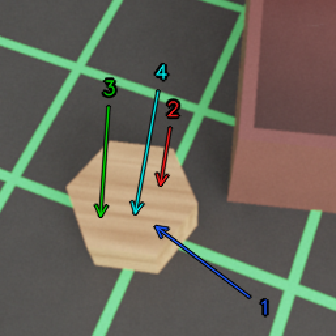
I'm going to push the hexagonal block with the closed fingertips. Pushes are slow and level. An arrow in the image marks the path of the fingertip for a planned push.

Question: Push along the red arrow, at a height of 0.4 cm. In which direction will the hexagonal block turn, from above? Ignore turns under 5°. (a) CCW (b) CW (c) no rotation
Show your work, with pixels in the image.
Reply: The push goes from [170, 127] to [160, 184].
In the image, it goes mostly down.
The center of mass is at [133, 207]. Projected to the push's height, it's at [135, 213].
The push's line passes right of the center of mass.
Pushing down, right of the center of mass, turns it clockwise.
Answer: b
